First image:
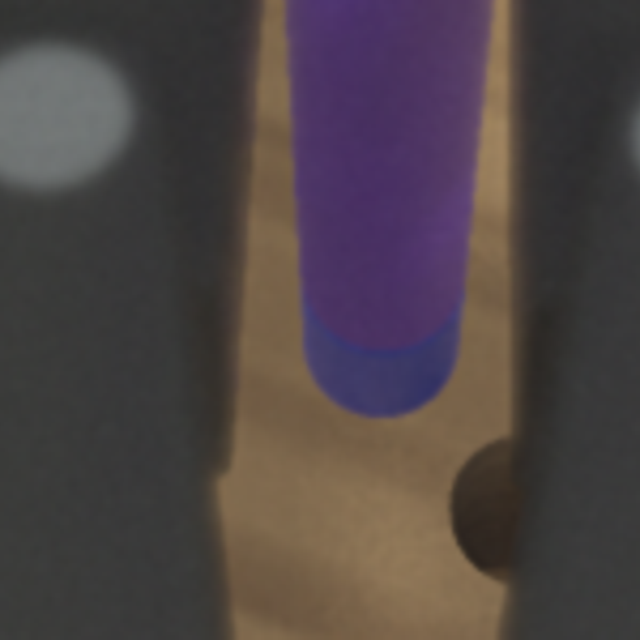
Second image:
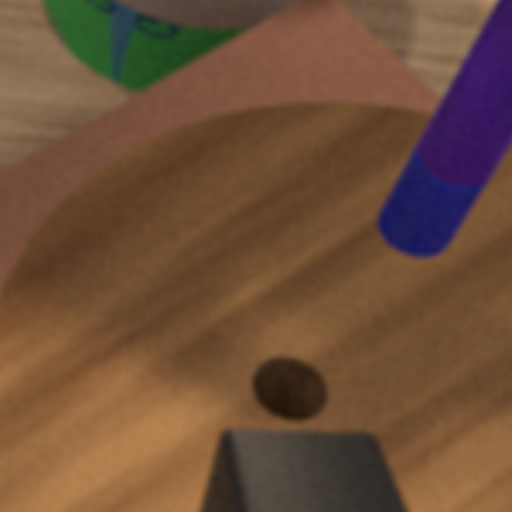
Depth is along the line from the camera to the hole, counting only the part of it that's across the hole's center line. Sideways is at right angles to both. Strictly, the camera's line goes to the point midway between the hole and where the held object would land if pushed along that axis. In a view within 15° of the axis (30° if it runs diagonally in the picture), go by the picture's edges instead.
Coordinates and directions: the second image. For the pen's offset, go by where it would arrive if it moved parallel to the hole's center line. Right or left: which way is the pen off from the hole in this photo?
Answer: It's off to the right.
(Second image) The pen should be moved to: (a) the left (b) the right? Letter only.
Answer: a
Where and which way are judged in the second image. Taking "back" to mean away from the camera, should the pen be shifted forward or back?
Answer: forward
